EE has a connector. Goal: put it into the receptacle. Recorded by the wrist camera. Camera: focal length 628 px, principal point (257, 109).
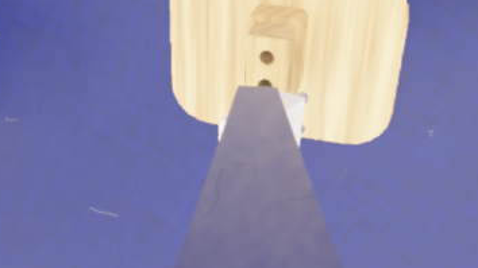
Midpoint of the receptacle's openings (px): (265, 72)
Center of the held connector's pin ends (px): (300, 113)
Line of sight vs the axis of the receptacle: 28°
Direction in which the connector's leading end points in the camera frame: [0.47, -0.32, 0.82]
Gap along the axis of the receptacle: 13 mm
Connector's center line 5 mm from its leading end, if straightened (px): (297, 123)
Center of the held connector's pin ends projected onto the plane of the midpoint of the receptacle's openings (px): (308, 89)
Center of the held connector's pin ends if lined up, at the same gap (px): (254, 95)

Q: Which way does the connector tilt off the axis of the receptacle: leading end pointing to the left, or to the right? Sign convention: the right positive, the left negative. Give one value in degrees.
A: +17

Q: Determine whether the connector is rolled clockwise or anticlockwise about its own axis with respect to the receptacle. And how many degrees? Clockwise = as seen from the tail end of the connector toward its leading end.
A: 0°
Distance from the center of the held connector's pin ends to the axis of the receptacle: 12 mm
